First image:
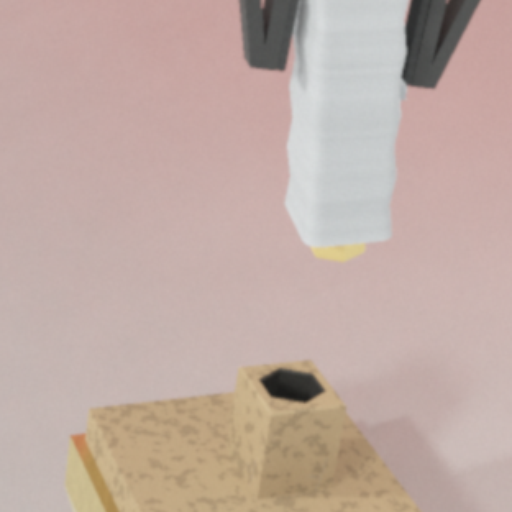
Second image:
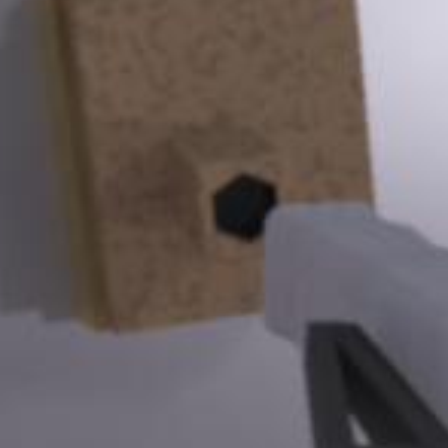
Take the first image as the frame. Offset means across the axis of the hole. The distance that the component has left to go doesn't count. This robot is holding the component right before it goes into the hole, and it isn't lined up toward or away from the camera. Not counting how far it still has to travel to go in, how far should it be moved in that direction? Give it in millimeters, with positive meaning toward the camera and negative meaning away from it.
-2 mm
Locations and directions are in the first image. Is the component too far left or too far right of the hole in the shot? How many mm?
Right, 4 mm
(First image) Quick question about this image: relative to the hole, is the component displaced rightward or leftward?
It's displaced rightward.
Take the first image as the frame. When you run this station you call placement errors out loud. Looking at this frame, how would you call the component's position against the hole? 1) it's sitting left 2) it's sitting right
2
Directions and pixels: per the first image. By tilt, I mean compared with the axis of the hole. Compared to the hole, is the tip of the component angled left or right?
Right.
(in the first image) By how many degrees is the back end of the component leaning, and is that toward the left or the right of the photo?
5.6°, toward the left.
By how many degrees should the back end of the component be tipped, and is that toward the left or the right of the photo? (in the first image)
5.6°, toward the right.
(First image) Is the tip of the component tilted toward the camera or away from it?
away
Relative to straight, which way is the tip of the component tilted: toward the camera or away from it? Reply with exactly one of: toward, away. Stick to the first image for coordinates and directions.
away
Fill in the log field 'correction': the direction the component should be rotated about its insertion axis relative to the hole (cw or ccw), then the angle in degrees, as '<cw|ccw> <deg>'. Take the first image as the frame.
ccw 8.4
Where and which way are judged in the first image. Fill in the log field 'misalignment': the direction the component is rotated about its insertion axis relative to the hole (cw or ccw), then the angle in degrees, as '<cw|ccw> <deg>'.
cw 8.4
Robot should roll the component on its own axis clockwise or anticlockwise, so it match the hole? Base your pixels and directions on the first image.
anticlockwise
